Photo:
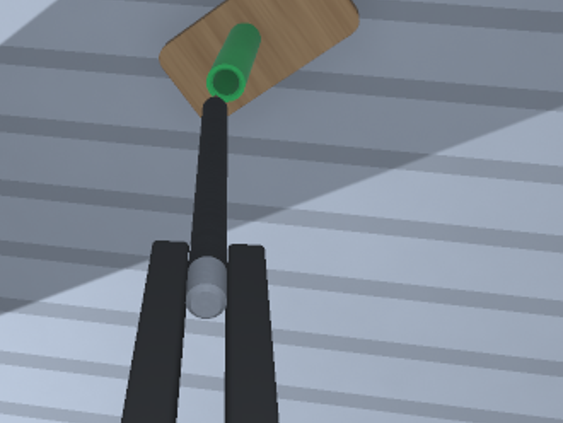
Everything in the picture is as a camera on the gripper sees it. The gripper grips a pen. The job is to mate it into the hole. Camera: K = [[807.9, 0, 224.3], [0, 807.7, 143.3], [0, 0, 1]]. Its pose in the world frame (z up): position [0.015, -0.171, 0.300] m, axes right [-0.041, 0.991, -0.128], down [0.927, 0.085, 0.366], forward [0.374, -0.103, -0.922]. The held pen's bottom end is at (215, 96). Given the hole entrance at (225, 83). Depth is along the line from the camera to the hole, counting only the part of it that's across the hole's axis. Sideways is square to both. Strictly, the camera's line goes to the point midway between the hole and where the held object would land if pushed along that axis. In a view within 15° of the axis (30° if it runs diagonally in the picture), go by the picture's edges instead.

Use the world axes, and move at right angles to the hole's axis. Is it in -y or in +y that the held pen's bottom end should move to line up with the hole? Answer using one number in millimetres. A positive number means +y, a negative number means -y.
2.8
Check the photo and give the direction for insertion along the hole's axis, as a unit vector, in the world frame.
[0.00, 0.00, -1.00]
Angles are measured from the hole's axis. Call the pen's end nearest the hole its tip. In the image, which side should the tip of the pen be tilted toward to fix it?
Right
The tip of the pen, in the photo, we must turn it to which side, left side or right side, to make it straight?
right
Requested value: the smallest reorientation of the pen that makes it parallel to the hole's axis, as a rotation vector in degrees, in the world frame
[7, 0, 0]
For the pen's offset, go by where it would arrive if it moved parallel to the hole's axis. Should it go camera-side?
Yes.
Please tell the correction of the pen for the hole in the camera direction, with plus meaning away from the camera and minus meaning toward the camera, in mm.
-4.6 mm
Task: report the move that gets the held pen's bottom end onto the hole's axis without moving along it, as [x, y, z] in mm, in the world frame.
[-3.9, 2.8, 0.0]
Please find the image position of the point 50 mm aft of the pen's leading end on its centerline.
(212, 160)
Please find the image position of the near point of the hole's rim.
(230, 71)
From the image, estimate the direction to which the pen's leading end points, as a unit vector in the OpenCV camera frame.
[0.00, -0.38, 0.93]
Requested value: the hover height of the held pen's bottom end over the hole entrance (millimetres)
1.5 mm
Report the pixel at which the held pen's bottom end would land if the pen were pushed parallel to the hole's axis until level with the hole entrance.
(216, 94)
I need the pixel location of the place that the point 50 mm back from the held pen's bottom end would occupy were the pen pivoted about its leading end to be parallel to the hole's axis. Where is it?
(188, 157)
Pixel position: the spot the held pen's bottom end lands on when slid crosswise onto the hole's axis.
(225, 84)
